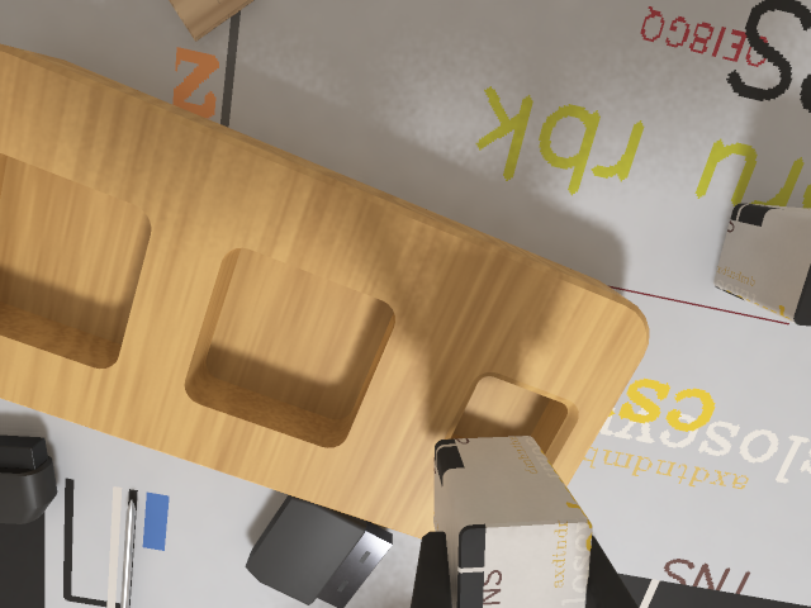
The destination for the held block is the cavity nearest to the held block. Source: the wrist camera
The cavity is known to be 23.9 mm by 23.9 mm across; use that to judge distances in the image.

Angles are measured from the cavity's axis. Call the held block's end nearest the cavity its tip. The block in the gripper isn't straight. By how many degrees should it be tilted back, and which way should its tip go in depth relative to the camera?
3°, tip toward the camera
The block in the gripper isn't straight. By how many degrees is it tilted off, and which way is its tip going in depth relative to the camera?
3°, tip away from the camera
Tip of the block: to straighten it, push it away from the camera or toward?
Toward
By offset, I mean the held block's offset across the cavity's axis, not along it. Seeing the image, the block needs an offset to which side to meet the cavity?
The right
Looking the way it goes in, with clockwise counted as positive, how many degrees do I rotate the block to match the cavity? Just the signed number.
+22
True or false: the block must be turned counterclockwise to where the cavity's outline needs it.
False
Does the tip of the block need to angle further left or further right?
Further right
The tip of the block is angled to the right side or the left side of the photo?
It is angled to the left side.
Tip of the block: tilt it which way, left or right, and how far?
6° to the right
